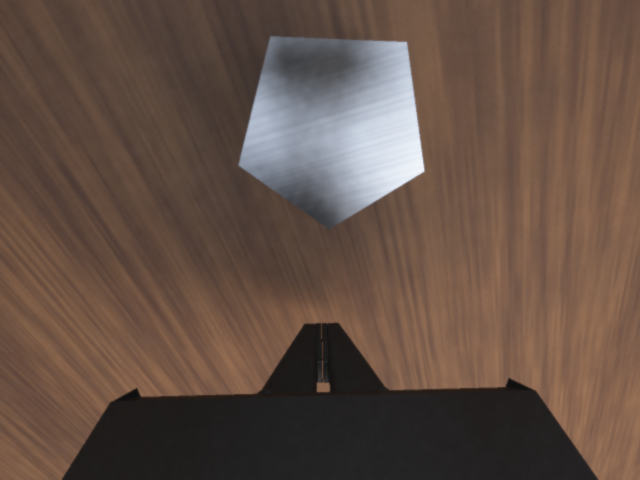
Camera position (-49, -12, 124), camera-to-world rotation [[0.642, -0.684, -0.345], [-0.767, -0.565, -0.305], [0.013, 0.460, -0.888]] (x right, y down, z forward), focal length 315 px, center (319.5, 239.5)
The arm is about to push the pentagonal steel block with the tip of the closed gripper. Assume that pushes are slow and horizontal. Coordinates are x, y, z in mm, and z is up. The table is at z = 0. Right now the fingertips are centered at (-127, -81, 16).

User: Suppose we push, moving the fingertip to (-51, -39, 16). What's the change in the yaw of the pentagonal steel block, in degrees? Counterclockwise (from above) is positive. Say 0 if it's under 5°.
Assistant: 16

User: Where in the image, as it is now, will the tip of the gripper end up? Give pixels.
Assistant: (374, 139)

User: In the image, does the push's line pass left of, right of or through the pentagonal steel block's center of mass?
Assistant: Right of it

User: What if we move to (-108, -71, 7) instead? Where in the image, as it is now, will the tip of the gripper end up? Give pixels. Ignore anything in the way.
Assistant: (332, 283)

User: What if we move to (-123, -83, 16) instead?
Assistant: (332, 329)

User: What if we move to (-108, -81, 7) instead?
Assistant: (348, 293)

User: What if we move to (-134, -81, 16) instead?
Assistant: (312, 340)

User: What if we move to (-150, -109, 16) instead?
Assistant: (336, 384)
